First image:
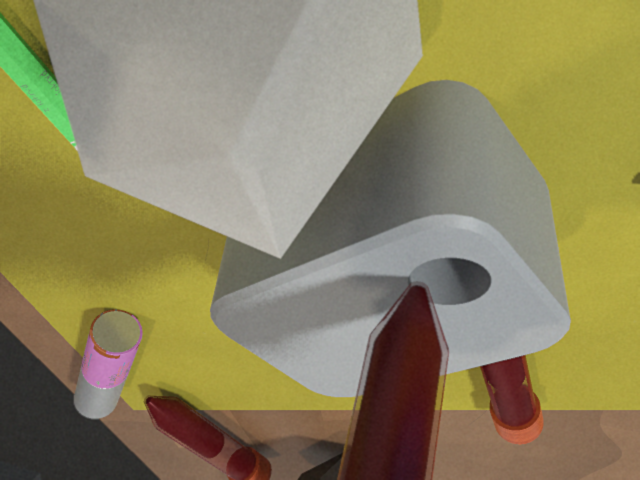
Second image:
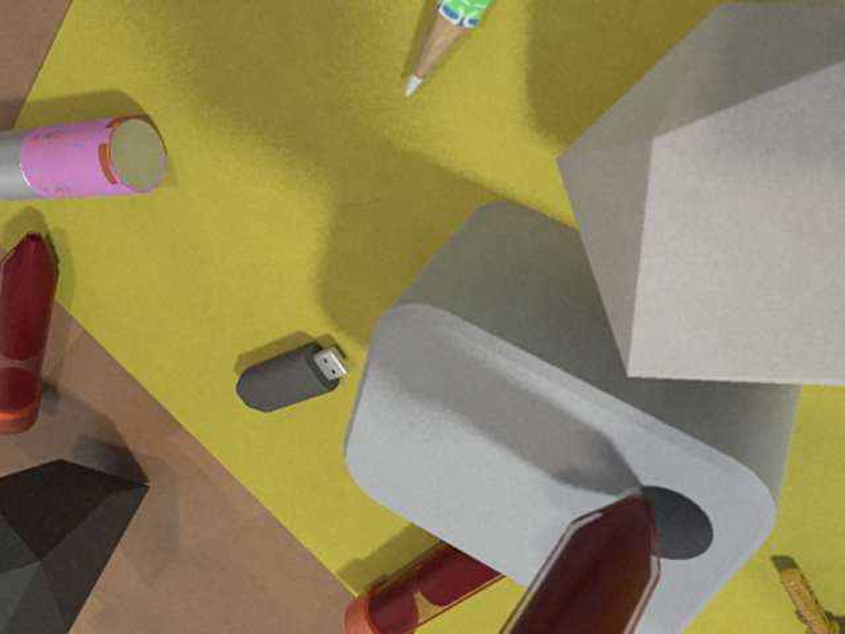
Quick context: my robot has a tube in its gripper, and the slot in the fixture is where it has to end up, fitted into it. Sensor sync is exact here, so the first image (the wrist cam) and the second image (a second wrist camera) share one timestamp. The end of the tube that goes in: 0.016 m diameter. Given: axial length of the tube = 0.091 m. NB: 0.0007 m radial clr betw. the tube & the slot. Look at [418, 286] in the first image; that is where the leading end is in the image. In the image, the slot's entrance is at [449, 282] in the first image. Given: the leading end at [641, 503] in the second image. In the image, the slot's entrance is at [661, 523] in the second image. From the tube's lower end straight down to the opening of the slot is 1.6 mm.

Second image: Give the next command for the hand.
Tilt the tube's tail end 6° to the right and 6° away from the viewer, pivoting on its leading end. Shift the tube 4.3 mm to the right and 4.7 mm away from the viewer. Then push it straight in.
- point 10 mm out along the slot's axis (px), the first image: [450, 323]
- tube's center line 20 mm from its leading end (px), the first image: [403, 371]
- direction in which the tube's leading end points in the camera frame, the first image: [0.23, -0.77, 0.59]
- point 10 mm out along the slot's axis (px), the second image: [647, 566]
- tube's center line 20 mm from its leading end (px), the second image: [597, 578]
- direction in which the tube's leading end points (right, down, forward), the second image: [0.52, -0.42, 0.75]
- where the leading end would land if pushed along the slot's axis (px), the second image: [643, 496]
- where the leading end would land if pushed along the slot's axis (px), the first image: [418, 280]
